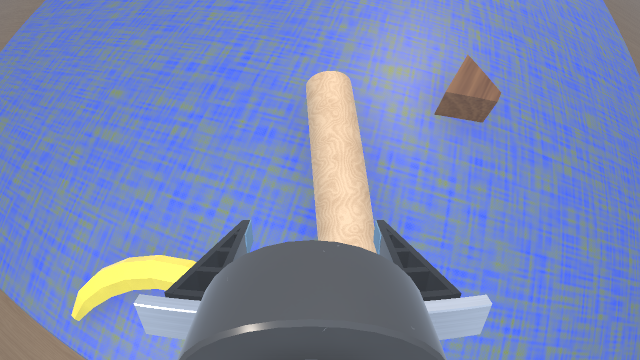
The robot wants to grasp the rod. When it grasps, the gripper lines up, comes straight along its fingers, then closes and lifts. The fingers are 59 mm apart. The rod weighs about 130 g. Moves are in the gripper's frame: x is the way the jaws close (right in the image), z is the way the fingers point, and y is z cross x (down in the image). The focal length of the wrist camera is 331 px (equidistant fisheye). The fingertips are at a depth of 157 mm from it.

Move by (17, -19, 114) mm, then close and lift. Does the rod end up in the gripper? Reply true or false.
true

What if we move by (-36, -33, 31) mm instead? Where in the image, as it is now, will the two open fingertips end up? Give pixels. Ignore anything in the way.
(196, 148) and (302, 146)

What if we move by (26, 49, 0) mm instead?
(307, 306) and (411, 303)
